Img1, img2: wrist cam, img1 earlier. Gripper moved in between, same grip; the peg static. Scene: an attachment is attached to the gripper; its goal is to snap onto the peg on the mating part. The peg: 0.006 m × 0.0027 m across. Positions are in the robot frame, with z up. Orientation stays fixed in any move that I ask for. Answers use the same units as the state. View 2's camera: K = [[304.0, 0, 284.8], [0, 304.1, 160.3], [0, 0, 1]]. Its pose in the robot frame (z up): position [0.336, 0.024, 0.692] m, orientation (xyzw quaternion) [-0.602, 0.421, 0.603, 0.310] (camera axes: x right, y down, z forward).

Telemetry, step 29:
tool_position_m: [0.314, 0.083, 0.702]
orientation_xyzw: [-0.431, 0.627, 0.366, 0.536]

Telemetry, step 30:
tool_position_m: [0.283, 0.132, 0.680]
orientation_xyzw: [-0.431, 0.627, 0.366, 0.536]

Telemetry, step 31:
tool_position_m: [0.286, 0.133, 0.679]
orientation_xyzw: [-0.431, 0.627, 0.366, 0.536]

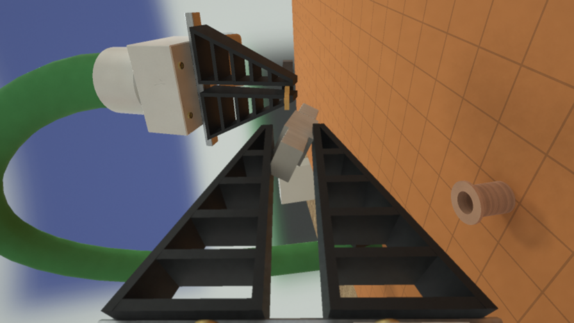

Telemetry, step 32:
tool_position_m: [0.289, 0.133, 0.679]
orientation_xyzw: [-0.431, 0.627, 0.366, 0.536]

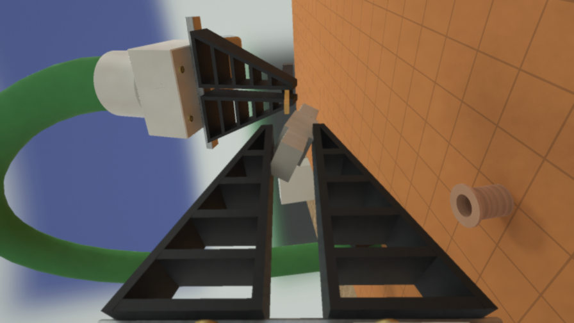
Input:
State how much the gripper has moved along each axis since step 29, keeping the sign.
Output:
[-0.025, 0.050, -0.023]

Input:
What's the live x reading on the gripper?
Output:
0.289

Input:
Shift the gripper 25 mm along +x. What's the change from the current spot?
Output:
[0.025, 0.000, 0.000]
